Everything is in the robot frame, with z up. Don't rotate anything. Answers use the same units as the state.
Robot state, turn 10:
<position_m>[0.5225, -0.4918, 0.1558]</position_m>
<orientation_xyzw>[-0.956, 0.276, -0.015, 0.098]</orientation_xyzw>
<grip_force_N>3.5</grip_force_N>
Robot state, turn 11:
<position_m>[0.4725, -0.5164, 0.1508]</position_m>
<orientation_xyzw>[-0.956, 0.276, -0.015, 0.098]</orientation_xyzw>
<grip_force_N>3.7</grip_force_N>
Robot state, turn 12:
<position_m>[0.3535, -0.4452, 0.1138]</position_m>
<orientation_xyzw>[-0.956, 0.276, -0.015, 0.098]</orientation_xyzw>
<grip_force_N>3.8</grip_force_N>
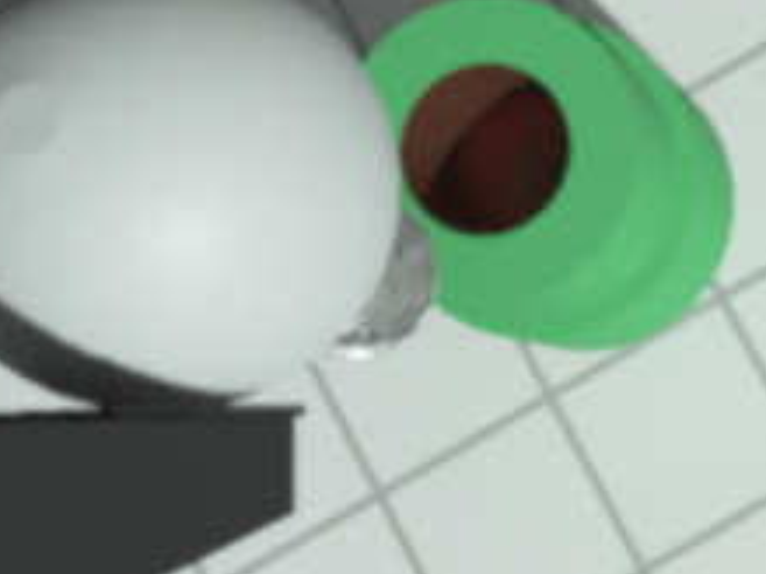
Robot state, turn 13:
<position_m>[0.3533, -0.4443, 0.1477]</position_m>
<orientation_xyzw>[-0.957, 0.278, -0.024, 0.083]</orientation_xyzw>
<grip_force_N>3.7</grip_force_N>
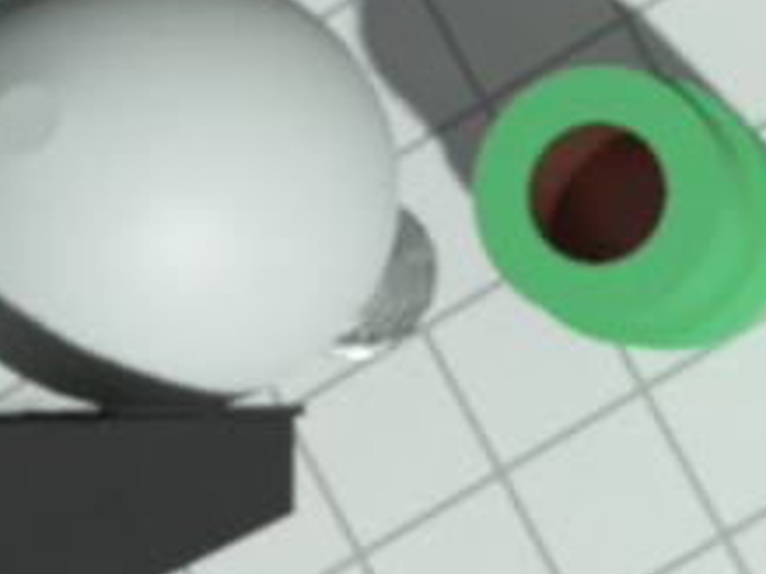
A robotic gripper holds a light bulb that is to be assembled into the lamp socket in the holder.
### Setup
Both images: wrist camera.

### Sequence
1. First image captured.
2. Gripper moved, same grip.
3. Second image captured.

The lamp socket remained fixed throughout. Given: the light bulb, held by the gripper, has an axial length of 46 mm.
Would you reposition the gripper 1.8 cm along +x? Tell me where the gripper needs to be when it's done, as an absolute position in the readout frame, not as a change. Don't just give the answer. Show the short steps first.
Now at [0.3533, -0.4443, 0.1477]
Move by [0.0180, 0.0000, 0.0000]
x: 0.3533 + 0.0180 = 0.3713
y: -0.4443 + 0.0000 = -0.4443
z: 0.1477 + 0.0000 = 0.1477
Answer: [0.3713, -0.4443, 0.1477]

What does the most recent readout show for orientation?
[-0.957, 0.278, -0.024, 0.083]

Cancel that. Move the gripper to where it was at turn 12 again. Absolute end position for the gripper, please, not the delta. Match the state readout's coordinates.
[0.3535, -0.4452, 0.1138]
